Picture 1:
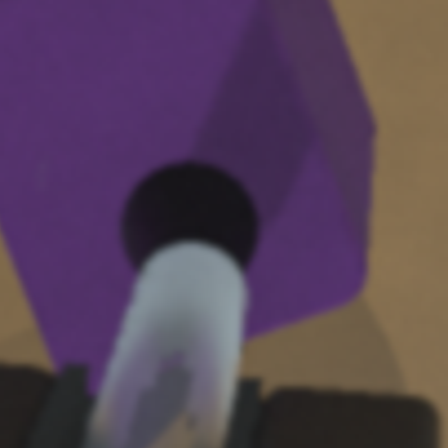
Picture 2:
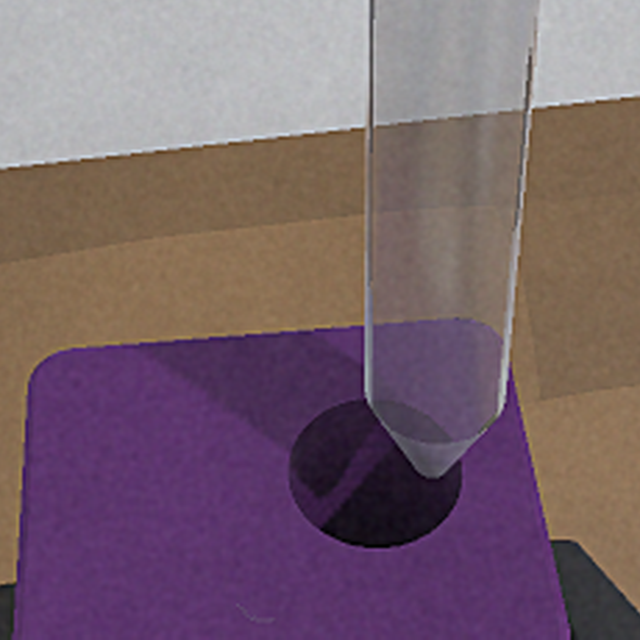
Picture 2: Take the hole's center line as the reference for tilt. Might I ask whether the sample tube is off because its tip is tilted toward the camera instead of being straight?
Yes

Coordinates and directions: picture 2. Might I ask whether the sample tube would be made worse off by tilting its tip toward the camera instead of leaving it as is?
Yes

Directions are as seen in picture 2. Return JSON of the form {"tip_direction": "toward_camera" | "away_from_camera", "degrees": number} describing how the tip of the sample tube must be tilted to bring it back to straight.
{"tip_direction": "away_from_camera", "degrees": 2}

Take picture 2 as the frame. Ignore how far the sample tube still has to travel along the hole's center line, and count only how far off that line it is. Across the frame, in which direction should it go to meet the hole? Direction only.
left
